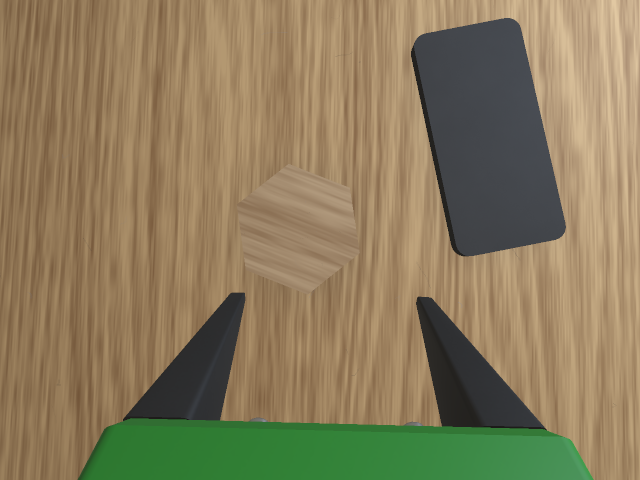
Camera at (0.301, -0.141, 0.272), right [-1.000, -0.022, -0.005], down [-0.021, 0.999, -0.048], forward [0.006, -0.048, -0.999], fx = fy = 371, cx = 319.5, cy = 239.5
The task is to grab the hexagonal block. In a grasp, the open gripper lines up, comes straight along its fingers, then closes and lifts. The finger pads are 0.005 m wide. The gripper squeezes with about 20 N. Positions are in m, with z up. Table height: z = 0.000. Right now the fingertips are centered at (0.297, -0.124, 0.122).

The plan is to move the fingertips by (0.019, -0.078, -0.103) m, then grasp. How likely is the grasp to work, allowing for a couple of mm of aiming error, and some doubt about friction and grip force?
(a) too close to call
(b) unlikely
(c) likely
b
